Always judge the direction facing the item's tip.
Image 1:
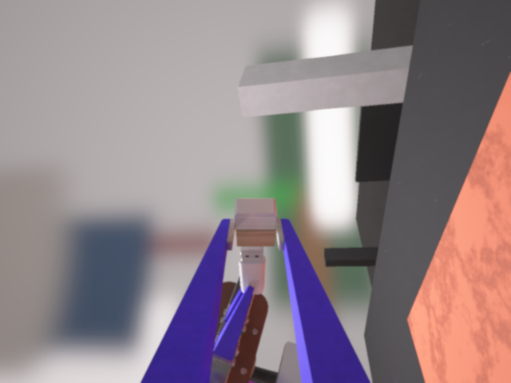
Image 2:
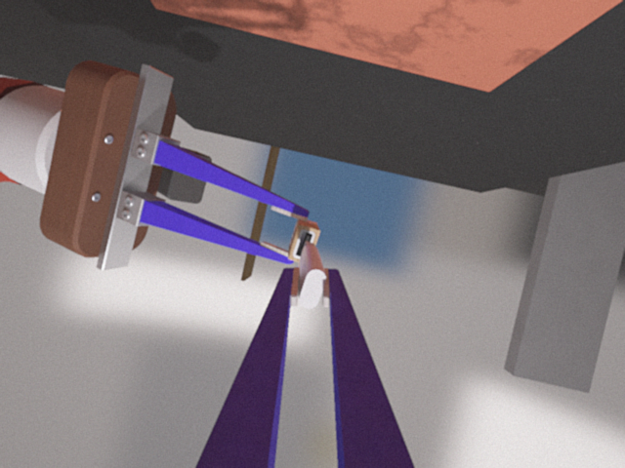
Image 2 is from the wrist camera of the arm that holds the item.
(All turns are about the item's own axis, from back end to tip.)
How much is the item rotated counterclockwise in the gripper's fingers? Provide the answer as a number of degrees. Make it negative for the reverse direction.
16
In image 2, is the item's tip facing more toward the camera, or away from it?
Away
